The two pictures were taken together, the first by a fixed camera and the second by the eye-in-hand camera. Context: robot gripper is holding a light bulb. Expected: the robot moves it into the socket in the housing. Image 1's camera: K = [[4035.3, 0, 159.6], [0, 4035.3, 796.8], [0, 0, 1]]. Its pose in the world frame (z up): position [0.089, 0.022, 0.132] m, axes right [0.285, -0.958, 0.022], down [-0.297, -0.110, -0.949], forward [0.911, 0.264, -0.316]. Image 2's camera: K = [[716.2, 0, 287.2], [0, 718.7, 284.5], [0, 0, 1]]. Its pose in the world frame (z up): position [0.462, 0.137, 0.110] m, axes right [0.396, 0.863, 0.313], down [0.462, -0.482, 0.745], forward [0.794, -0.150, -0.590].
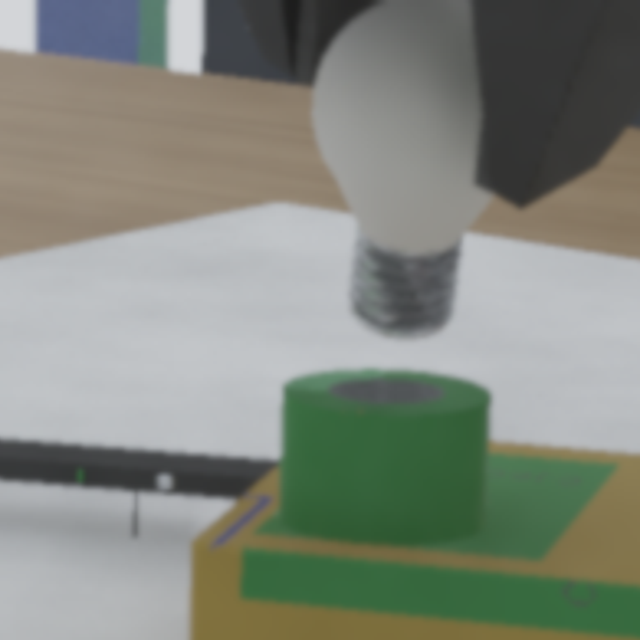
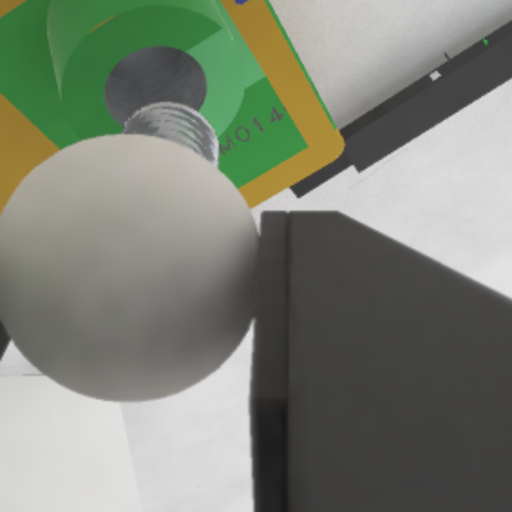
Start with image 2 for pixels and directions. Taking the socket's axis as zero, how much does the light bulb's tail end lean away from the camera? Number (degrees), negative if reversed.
-20
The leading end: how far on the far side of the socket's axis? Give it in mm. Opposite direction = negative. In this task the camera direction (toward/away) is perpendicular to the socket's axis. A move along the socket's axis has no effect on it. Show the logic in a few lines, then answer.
Image 2: leading end at (171, 147), socket at (156, 92)
Image 1: leading end at (400, 310), socket at (386, 390)
Let g be the gap along the axis, d the offset away from image 2's camera, and s the offset to the right in image 2
s ≈ -0.5 mm
In image 2 it looks 6.4 mm out along the axis: 0.59 g + 0.8 d = 6.4
In image 1 it looks 8.9 mm out along the axis: 0.98 g + 0.19 d + 0.11 s = 8.9
Solving: g = 8.9 mm, d = 1.5 mm
Answer: 1.5
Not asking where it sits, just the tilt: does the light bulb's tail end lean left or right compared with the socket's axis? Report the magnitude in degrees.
left, 15 degrees
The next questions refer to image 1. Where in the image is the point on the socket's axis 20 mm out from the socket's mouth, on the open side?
(393, 210)
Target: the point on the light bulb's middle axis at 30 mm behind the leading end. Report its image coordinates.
(427, 77)
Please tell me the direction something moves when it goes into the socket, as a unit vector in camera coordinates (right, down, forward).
[-0.02, 0.95, 0.32]
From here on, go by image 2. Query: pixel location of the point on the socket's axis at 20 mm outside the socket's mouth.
(194, 200)
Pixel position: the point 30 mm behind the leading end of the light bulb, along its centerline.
(124, 293)
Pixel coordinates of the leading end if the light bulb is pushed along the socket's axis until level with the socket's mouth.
(156, 102)
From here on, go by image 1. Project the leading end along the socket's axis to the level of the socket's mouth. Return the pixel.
(397, 389)
